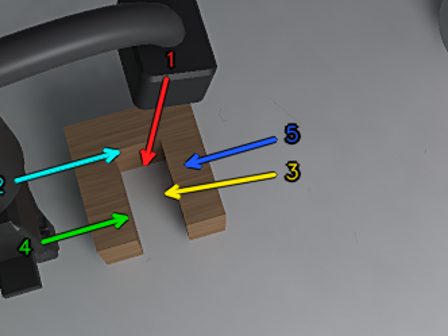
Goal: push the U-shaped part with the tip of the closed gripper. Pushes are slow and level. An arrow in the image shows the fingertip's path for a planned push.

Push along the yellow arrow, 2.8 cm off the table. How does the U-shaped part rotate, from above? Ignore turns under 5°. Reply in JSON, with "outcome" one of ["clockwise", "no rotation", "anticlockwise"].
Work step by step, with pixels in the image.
The push goes from [274, 174] to [167, 193].
In the image, it goes mostly left.
The center of mass is at [144, 173]. Projected to the push's height, it's at [142, 166].
The push's line passes below the center of mass.
Pushing left, below the center of mass, turns it clockwise.
Answer: {"outcome": "clockwise"}
